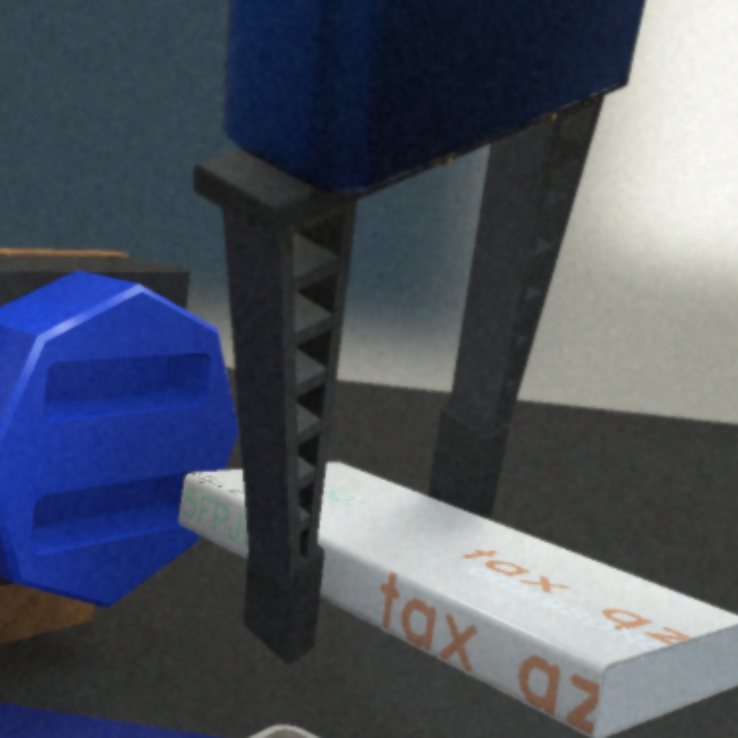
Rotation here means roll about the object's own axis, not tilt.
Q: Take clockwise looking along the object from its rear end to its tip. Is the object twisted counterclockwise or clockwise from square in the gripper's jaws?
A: clockwise

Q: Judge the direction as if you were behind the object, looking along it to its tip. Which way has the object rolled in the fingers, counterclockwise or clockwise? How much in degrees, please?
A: 22.7° clockwise
